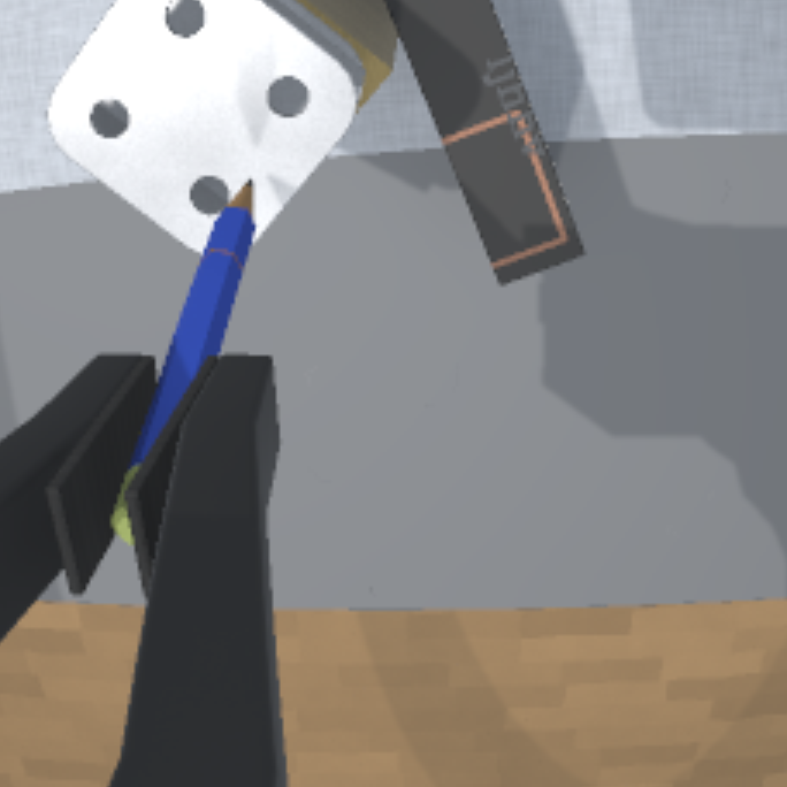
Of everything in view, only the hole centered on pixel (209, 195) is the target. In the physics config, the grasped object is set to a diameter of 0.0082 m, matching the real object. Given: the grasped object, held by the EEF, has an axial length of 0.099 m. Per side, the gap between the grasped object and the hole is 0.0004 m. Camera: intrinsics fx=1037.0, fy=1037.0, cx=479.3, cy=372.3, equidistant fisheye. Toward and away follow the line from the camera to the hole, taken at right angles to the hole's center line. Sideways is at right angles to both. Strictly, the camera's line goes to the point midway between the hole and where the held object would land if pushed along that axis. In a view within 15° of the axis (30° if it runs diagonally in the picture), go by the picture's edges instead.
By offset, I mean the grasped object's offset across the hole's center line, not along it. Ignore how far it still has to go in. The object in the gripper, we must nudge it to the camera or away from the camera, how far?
Away from the camera, 10.2 mm.
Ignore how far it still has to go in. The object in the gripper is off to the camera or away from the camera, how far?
To the camera, 10.2 mm.
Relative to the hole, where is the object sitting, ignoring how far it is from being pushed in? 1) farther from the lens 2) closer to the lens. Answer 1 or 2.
2
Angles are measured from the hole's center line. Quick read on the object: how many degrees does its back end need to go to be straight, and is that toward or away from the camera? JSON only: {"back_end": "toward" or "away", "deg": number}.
{"back_end": "toward", "deg": 11}
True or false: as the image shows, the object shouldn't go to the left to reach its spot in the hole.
False
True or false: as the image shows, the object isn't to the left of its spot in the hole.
True
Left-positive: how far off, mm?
-5.8 mm
